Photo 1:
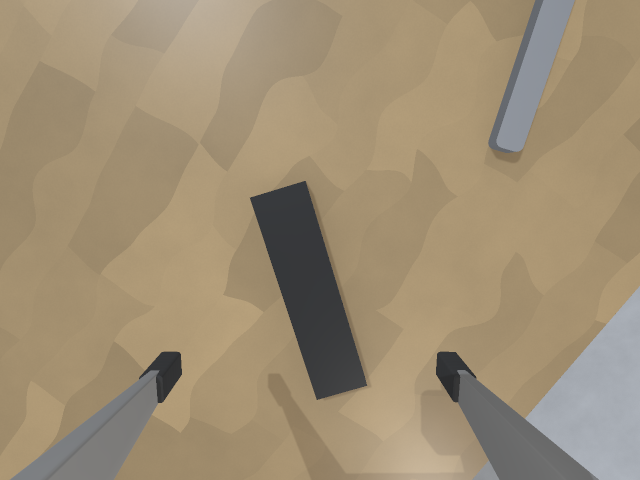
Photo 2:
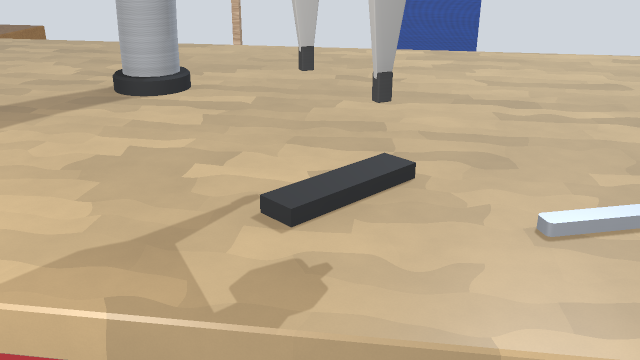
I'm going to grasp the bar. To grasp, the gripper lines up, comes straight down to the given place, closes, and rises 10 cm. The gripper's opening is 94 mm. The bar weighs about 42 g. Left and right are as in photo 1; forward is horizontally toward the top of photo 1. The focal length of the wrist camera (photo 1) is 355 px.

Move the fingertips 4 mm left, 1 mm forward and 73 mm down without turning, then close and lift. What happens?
It's held firmly, and lifts cleanly.
